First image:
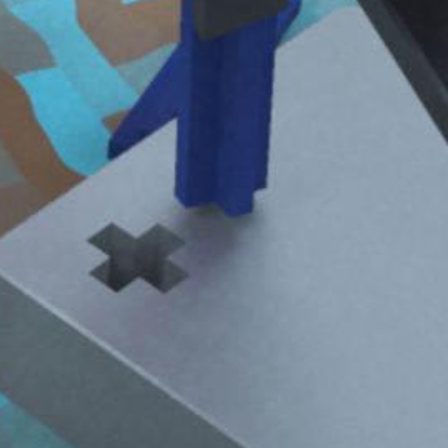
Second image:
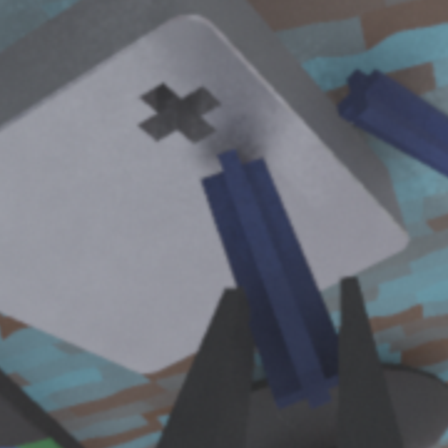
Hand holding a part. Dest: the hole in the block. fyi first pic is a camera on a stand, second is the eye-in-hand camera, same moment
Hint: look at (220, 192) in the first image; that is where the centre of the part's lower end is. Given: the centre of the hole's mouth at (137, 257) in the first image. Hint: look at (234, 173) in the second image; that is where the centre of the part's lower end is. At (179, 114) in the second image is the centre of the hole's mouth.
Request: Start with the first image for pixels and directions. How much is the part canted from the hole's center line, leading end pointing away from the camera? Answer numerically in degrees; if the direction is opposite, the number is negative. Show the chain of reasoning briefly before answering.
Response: If it were straight, the part would be seen about 48° from end-on
It's seen about 57° from end-on
Its back end leans 57 - 48 = 9° away from the camera, so its leading end points towards the camera
Final answer: -9
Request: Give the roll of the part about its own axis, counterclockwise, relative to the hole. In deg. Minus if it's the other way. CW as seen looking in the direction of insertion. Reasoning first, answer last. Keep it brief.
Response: Across its leading end, its midline runs from (179, 202) to (260, 182)
Matched to the hole, that would run from (191, 210) to (249, 174)
So it's rolled about 23° clockwise
Final answer: -23
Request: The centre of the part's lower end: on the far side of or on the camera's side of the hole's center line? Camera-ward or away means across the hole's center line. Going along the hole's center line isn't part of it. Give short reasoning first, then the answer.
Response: The first image: leading end at (220, 192), hole at (137, 257)
The second image: leading end at (234, 173), hole at (179, 114)
Let g be the gap along the axis, d the offset away from the first image's camera, and s the offset to the right in the first image
s ≈ 9.3 mm
In the first image it looks 9.3 mm out along the axis: 0.72 g + 0.69 d - 0.01 s = 9.3
In the second image it looks 8.4 mm across the axis (right is positive): 0.96 d - 0.29 s = 8.4
Solving: g = 2.0 mm, d = 11.6 mm
Final answer: Far side
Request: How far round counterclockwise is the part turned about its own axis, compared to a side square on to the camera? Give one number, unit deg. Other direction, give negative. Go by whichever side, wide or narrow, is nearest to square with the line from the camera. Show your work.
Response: Across its leading end, its midline runs from (179, 202) to (260, 182)
Square to the camera, that would run from (175, 190) to (266, 194)
So it's rolled about 29° counterclockwise
Final answer: 29
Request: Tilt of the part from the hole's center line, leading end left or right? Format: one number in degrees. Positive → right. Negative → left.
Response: 4
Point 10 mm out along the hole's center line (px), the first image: (144, 198)
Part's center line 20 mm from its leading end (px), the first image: (227, 54)
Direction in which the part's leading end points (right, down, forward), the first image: [-0.01, 0.79, 0.61]
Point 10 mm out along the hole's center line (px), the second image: (182, 159)
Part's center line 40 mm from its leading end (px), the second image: (307, 366)
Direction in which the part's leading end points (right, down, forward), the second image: [-0.39, -0.73, 0.56]
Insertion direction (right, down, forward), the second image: [-0.23, -0.77, 0.60]
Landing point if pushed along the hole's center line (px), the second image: (233, 165)
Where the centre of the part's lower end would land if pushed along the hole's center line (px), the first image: (219, 203)
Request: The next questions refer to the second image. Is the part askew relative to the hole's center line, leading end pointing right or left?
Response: Left
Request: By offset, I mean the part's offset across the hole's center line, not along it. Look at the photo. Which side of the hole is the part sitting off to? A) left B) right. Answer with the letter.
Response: B
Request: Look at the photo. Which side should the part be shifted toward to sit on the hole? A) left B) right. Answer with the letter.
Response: A
